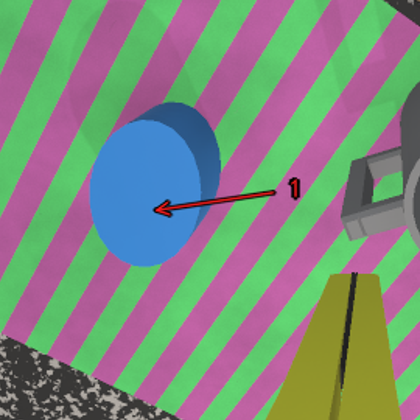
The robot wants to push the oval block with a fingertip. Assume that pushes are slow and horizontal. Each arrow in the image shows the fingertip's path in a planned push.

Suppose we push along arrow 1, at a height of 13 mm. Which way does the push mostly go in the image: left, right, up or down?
left

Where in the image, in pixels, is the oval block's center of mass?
(158, 184)

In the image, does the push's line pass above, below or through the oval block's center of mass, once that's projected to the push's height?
Below it

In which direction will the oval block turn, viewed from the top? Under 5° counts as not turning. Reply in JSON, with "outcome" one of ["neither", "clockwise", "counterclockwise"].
{"outcome": "clockwise"}
